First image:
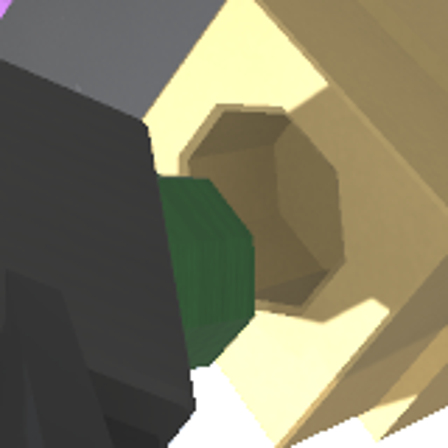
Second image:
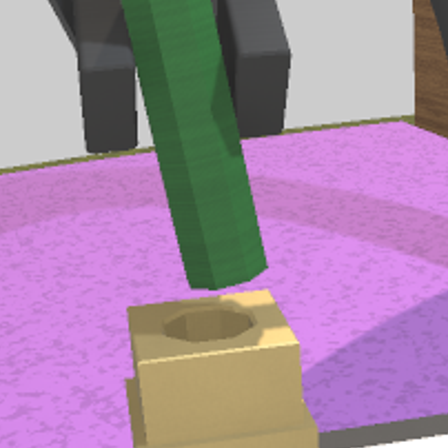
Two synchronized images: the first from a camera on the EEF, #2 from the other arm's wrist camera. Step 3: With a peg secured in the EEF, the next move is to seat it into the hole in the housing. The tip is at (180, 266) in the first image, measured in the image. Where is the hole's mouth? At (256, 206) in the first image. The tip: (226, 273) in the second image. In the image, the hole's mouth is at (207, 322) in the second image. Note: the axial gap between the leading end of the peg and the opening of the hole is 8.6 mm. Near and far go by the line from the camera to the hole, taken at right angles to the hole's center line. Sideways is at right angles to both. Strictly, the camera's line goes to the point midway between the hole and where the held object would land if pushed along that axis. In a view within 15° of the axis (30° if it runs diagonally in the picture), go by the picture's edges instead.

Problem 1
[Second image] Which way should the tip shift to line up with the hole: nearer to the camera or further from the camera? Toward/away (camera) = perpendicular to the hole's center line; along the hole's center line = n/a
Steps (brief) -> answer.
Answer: The second image: tip at (226, 273), hole at (207, 322)
The first image: tip at (180, 266), hole at (256, 206)
Let g be the gap along the axis, d the offset away from the second image's camera, and s the offset to the right in the second image
s ≈ 4.1 mm
In the second image it looks 8.6 mm out along the axis: 0.93 g + 0.36 d = 8.6
In the first image it looks 3.2 mm across the axis (down is positive): 0.92 d + 0.4 s = 3.2
Solving: g = 8.6 mm, d = 1.7 mm
Answer: nearer
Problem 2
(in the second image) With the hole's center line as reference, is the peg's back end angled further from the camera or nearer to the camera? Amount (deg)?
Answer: nearer, 1°
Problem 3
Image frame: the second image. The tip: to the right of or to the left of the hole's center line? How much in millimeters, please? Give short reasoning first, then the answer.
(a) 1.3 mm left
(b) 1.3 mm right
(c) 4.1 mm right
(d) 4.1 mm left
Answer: Tip at (226, 273), hole at (207, 322)
Gap along the axis ≈ 8.6 mm
Pushed straight in, it lands at (230, 317)
Its miss has a component of 22.6 px to the right
Scale that way ≈ 5.46 px/mm
Offset = 22.6 / 5.46 = 4.1 mm
Answer: c
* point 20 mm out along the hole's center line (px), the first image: (110, 240)
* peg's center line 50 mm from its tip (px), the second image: (165, 1)
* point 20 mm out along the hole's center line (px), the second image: (199, 217)
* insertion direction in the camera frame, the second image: [0.03, 0.92, 0.38]
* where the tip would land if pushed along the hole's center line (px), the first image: (239, 250)
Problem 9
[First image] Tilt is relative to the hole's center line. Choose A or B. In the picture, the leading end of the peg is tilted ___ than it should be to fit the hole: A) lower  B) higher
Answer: A
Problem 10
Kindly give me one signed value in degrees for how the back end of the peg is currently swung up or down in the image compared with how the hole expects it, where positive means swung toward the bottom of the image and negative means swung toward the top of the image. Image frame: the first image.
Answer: -4°
